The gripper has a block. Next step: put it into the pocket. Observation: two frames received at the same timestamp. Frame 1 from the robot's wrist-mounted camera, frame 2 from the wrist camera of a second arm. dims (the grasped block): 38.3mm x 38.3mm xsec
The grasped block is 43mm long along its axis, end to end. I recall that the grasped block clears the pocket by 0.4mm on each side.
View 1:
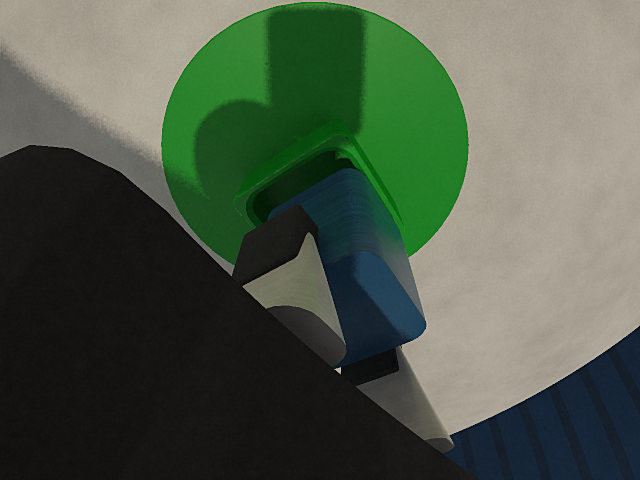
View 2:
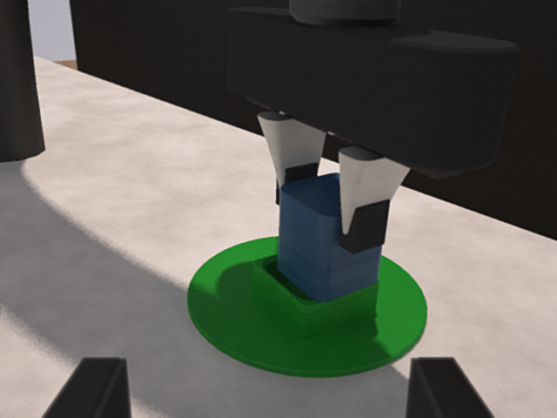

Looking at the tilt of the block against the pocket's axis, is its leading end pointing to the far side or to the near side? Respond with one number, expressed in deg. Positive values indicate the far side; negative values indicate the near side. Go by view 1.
-1
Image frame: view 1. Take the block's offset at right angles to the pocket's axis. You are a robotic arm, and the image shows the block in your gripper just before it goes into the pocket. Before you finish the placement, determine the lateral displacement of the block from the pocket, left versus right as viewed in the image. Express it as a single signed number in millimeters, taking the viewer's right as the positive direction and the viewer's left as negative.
+5.1 mm
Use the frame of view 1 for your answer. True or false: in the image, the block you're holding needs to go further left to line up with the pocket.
True
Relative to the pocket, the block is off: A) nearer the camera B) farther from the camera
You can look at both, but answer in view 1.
B
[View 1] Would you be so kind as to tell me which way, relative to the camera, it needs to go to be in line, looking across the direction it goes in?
Toward the camera
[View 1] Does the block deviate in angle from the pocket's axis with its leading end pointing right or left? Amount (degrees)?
0°
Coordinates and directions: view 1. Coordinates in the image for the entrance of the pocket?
(321, 218)
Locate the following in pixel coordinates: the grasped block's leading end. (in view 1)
(336, 228)
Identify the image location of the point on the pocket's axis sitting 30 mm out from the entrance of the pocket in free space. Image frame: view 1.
(321, 274)
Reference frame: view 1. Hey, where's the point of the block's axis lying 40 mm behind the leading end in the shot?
(340, 315)
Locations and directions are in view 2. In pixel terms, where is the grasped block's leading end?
(326, 273)
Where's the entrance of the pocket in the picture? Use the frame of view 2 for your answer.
(315, 269)
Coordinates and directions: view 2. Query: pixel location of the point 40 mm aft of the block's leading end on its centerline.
(333, 198)
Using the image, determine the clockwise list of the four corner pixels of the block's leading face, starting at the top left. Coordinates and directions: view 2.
(272, 265), (333, 245), (383, 281), (319, 306)
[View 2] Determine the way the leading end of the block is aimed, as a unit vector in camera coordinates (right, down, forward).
[-0.03, 0.90, 0.44]
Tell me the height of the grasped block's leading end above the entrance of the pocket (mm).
0.8 mm
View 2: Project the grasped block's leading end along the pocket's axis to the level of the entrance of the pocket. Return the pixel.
(326, 274)
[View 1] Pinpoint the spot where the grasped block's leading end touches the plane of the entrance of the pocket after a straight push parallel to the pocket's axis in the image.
(336, 227)
